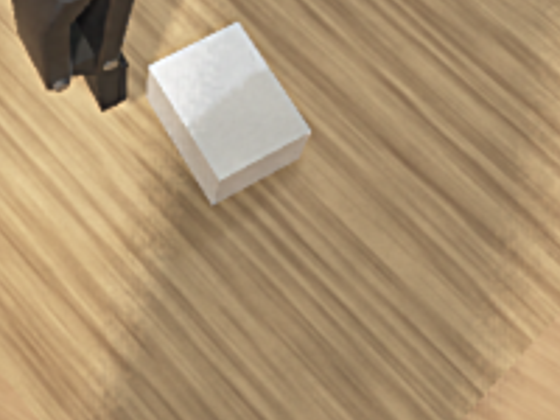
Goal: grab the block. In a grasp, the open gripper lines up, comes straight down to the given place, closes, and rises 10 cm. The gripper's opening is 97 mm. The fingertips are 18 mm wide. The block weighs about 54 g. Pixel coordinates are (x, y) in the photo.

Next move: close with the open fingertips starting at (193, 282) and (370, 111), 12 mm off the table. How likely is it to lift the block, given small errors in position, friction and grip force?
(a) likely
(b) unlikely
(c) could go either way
b
